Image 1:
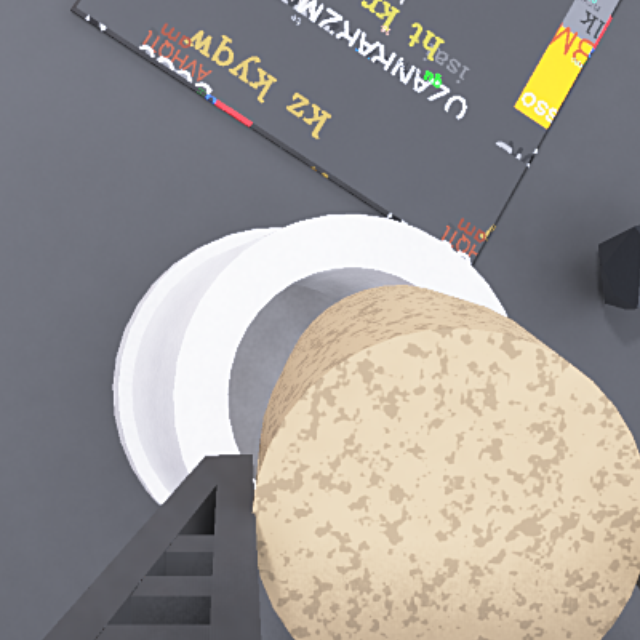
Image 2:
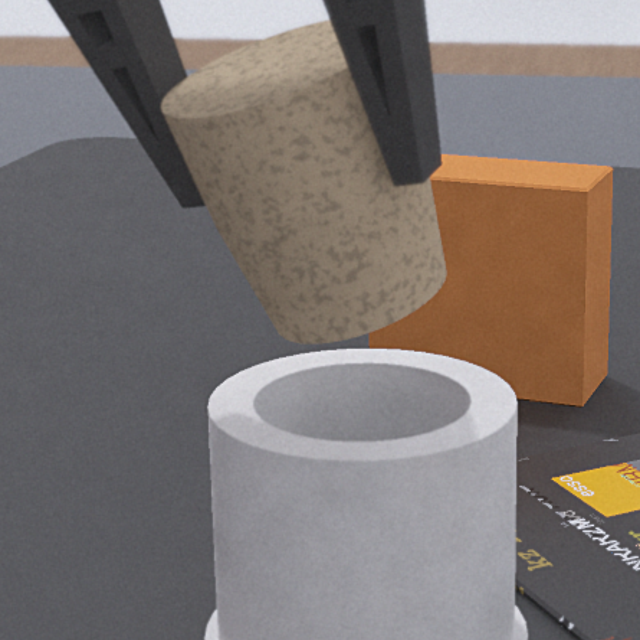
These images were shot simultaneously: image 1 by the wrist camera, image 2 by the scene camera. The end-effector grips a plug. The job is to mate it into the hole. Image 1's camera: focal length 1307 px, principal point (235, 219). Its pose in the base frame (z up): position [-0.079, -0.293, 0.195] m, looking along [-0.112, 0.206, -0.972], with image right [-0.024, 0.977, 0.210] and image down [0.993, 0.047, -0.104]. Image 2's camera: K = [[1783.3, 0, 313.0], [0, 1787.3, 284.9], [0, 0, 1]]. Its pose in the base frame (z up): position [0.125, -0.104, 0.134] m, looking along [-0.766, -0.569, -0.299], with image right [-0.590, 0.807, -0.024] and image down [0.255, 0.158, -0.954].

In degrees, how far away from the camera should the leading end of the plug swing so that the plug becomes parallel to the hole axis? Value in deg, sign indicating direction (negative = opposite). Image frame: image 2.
-6

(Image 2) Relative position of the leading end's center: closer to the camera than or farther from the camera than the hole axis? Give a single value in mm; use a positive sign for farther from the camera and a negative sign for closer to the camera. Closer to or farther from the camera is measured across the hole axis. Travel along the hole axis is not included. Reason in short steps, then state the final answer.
Image 2: leading end at (360, 297), hole at (361, 400)
Image 1: leading end at (397, 399), hole at (355, 397)
Let g be the gap along the axis, d the offset away from image 2's camera, and s the offset to the right in image 2
s ≈ 0.1 mm
In image 2 it looks 14.7 mm out along the axis: 0.93 g + 0.36 d = 14.7
In image 1 it looks -0.2 mm across the axis (down is positive): -0.78 d - 0.63 s = -0.2
Solving: g = 15.7 mm, d = 0.2 mm
Answer: 0.2
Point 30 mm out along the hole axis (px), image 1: (444, 405)
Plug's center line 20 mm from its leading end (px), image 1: (422, 457)
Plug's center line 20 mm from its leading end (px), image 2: (315, 173)
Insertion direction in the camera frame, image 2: [0.02, 0.95, 0.30]
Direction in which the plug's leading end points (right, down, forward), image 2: [0.33, 0.87, 0.37]
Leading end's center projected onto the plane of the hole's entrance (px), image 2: (362, 399)
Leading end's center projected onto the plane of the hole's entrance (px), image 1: (355, 395)
